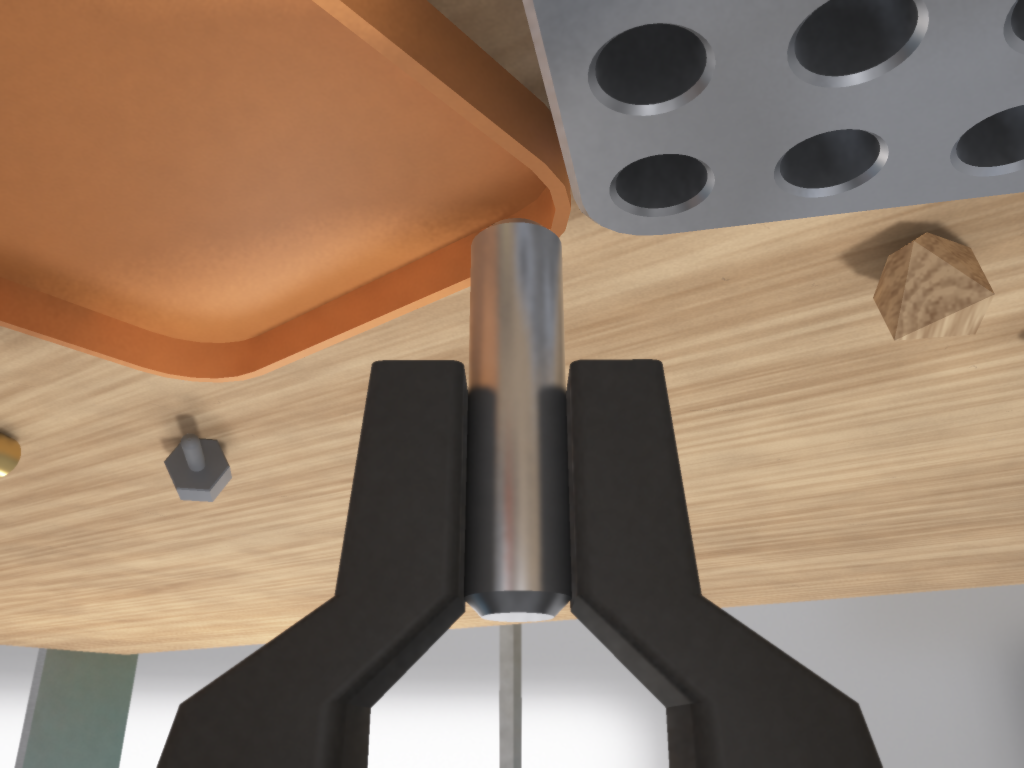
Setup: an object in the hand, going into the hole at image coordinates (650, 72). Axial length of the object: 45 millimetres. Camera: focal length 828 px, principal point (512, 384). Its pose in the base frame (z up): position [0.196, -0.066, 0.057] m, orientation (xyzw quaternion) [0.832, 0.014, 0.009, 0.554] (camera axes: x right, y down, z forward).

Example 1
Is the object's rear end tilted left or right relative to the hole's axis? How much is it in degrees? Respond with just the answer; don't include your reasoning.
0 deg
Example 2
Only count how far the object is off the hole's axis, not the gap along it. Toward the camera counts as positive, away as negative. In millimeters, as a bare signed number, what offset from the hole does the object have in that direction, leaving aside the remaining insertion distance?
-13
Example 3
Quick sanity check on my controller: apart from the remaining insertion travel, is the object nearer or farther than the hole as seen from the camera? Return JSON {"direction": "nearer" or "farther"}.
{"direction": "farther"}
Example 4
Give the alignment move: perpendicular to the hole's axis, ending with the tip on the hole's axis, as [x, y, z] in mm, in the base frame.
[14.2, 15.5, 0.0]
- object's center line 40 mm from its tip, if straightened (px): (517, 566)
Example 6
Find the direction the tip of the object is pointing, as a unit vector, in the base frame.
[0.00, 0.00, -1.00]
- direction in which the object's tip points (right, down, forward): [0.00, -0.92, 0.39]
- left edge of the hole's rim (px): (595, 76)
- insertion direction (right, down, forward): [0.00, -0.92, 0.39]
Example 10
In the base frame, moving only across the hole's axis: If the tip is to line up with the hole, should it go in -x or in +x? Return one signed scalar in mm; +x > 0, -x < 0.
14
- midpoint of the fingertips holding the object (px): (517, 385)
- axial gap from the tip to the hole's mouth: 11 mm
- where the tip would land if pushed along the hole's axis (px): (516, 159)
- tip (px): (516, 235)
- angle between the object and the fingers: 0 deg
